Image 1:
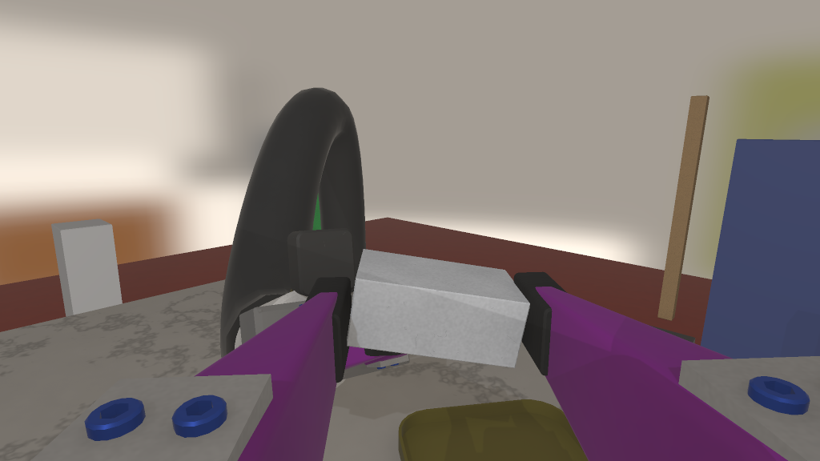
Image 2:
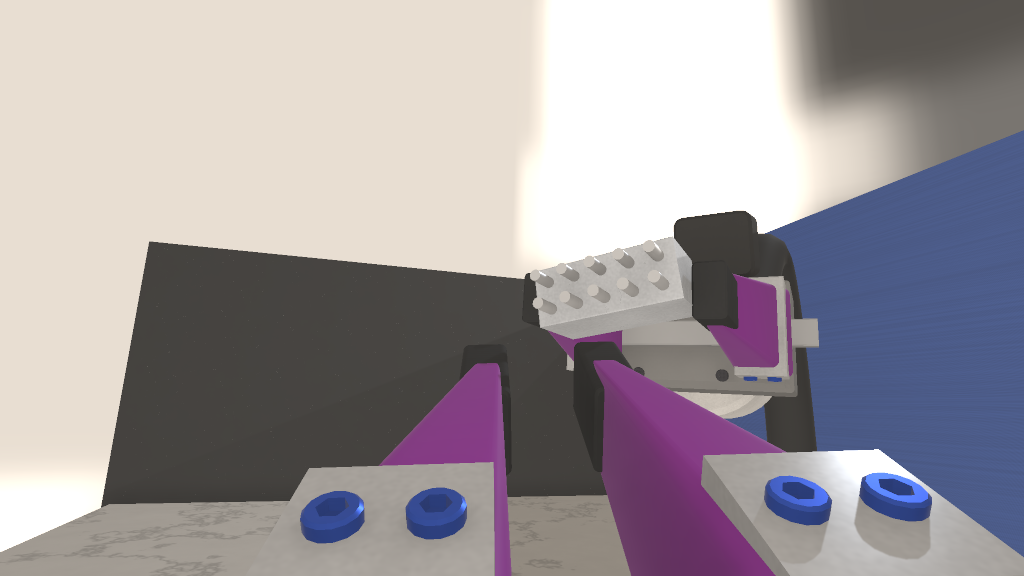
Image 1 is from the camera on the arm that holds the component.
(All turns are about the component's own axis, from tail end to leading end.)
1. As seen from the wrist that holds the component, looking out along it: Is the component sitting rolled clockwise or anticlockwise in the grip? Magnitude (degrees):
10.1 degrees clockwise
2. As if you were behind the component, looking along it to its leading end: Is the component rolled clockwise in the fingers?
Yes
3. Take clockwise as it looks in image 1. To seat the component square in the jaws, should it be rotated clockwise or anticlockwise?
Anticlockwise
